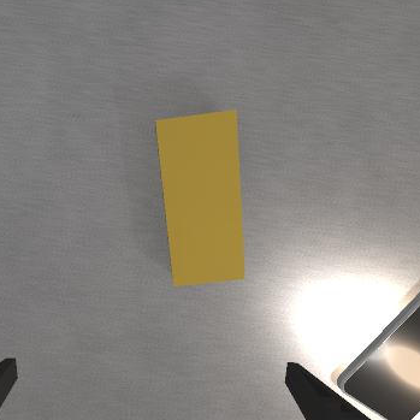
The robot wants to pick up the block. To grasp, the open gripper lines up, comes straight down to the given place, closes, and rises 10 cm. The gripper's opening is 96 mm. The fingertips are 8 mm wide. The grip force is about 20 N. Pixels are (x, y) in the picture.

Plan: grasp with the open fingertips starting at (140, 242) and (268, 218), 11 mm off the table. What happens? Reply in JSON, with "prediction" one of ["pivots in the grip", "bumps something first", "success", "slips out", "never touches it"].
{"prediction": "success"}
